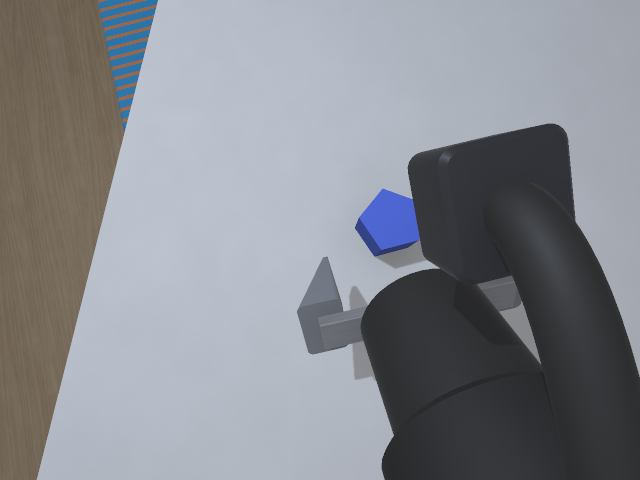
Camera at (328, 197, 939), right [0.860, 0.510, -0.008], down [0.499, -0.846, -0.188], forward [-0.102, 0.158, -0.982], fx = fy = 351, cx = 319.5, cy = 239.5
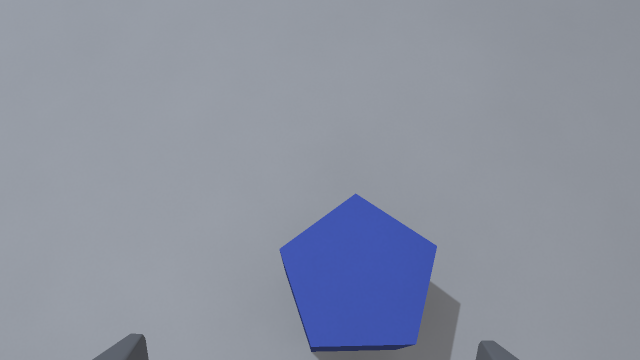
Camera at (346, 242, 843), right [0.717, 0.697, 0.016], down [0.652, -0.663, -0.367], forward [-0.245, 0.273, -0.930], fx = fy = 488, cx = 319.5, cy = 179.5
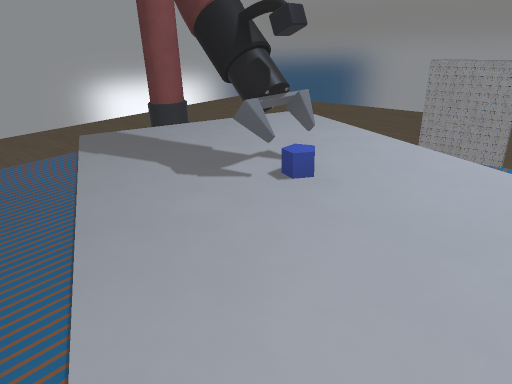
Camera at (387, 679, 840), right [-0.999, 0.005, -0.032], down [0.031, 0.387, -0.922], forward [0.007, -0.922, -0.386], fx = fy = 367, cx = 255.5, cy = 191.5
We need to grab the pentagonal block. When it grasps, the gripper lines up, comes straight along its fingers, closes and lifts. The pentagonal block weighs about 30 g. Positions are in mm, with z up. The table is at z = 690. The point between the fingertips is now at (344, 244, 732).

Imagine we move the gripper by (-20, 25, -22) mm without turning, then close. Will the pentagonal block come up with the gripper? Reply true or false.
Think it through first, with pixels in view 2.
Open fingertips: (200, 238) and (449, 243)
Their height above the table: 20 mm
Way in: clear.
The fingers overlap it by 22 mm from their tips.
Width at the pads: 40 mm
Once gripped, the pads press on it head-on.
Weight: about 30 g
Center of mass: (354, 283)
The pads can hold that.
Answer: true

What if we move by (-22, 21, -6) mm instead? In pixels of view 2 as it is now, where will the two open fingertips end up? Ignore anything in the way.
(165, 227) and (446, 233)
